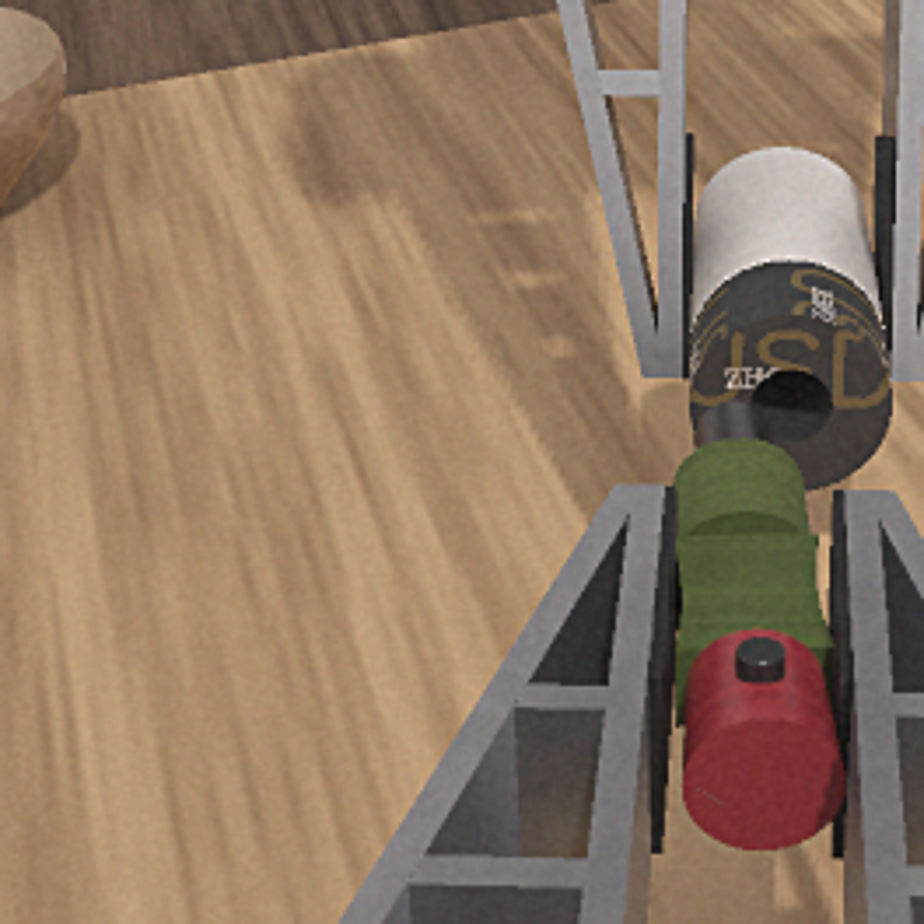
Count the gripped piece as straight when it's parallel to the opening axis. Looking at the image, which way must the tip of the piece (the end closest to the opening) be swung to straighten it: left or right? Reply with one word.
right
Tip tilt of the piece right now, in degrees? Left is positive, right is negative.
+2.1°
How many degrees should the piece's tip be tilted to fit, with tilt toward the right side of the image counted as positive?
2.1°
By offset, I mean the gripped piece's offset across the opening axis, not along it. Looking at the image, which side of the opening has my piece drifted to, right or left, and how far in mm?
Left, 6 mm
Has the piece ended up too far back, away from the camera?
No
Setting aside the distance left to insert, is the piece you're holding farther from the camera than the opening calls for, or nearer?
Nearer
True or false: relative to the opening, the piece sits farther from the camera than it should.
False
